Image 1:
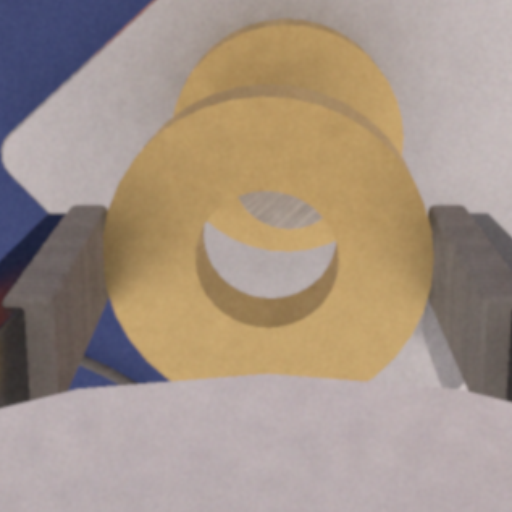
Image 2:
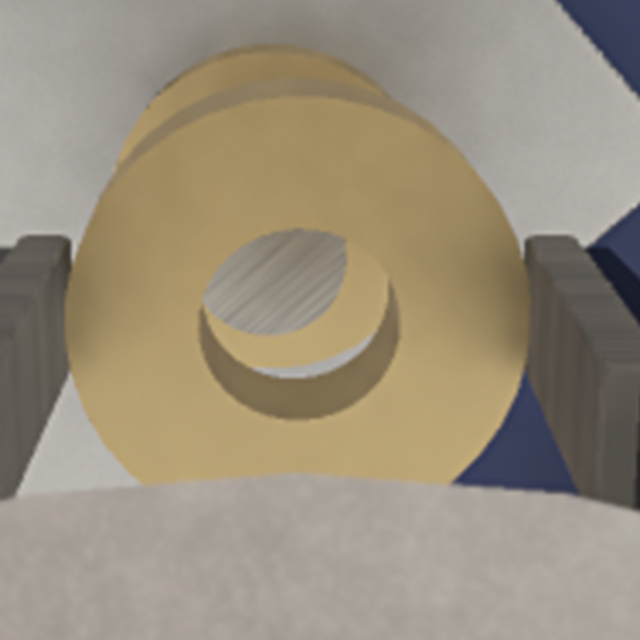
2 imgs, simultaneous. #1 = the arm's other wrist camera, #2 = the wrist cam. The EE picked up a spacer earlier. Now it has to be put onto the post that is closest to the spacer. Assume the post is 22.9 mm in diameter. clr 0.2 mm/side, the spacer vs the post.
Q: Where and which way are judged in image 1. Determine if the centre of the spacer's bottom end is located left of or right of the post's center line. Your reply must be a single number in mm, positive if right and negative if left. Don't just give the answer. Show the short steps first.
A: Leading end at [269, 235], post at [289, 175]
Gap along the axis ≈ 25.3 mm
Pushed straight on, it lands at [269, 192]
Its miss has a component of 20.7 px left
Scale that way ≈ 4.95 px/mm
Offset = 20.7 / 4.95 = 4.2 mm
Final answer: -4.2

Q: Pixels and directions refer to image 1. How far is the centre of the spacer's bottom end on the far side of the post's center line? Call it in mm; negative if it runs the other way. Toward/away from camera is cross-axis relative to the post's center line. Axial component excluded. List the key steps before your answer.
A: Image 1: leading end at [269, 235], post at [289, 175]
Image 2: leading end at [295, 290], post at [267, 260]
Let g be the gap along the axis, d the offset away from image 1's camera, and s the offset to the right in image 1
s ≈ -4.2 mm
In image 1 it looks 10.2 mm out along the axis: 0.28 g + 0.96 d + 0.04 s = 10.2
In image 2 it looks 3.4 mm out along the axis: 0.28 g - 0.95 d + 0.12 s = 3.4
Solving: g = 25.4 mm, d = 3.4 mm
Final answer: 3.4

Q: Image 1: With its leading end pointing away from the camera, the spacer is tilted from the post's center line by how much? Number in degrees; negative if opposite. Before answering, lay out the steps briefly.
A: If it were straight, the spacer would be seen about 20° from end-on
It's seen about 19° from end-on
Its rear end leans 20 - 19 = 1° toward the camera, so its leading end points away from the camera
Final answer: 1
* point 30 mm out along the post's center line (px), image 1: [293, 225]
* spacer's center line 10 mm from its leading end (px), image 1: [267, 255]
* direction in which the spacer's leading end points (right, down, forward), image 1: [0.04, -0.21, 0.98]
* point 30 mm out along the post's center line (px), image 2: [262, 329]
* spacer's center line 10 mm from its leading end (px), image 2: [298, 318]
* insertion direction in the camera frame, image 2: [0.00, -0.19, 0.98]
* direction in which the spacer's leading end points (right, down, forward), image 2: [-0.04, -0.21, 0.98]
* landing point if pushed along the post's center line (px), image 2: [295, 236]
